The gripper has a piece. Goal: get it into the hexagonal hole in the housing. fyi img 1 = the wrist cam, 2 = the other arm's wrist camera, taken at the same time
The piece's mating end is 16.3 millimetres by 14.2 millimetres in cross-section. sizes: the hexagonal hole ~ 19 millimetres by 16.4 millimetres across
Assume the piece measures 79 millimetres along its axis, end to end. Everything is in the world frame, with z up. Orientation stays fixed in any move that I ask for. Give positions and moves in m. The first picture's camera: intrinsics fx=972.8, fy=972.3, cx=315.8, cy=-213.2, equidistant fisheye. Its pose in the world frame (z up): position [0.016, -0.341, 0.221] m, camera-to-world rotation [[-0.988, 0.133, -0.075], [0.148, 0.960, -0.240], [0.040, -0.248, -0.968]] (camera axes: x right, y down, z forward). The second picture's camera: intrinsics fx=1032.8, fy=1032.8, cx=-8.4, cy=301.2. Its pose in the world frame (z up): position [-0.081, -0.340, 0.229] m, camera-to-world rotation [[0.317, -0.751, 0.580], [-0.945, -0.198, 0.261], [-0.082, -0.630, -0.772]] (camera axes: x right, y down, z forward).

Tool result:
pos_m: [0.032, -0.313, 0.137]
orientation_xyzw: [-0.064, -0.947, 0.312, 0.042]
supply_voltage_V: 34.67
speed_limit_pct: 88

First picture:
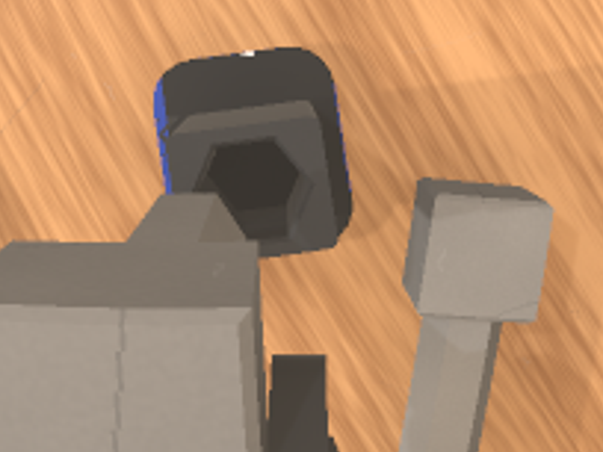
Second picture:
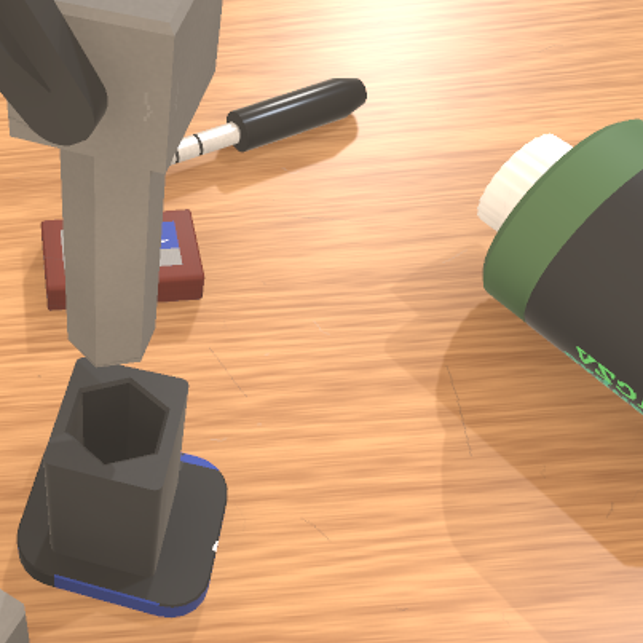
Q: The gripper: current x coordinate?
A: 0.032

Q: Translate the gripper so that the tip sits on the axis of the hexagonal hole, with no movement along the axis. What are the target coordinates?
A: [0.023, -0.317, 0.137]

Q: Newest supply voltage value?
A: 34.67 V

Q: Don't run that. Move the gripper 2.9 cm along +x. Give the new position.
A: [0.061, -0.313, 0.137]
